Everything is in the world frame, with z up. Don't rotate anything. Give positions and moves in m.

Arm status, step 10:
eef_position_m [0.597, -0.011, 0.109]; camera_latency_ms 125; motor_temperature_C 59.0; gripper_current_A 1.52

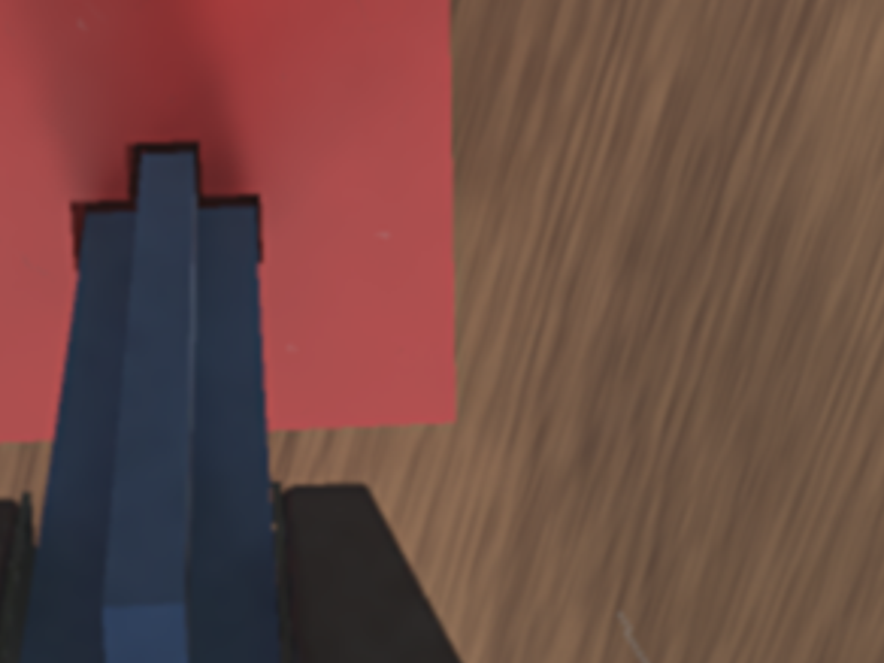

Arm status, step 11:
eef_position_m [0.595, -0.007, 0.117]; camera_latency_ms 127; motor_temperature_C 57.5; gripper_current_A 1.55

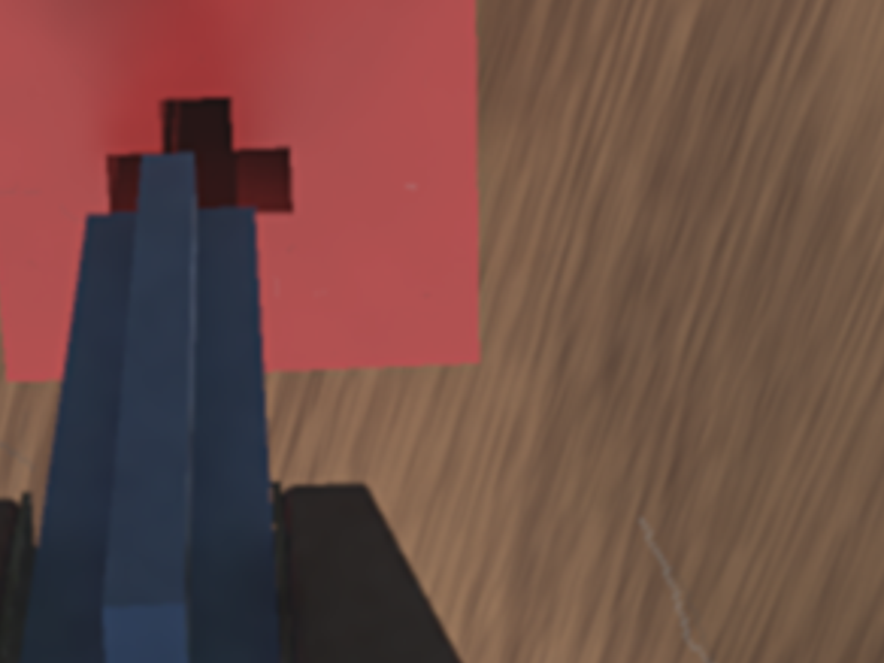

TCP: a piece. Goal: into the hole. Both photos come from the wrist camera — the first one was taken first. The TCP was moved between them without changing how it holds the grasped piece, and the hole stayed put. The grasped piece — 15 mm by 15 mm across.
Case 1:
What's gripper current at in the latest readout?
1.55 A
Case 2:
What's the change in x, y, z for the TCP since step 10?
[-0.002, 0.004, 0.008]
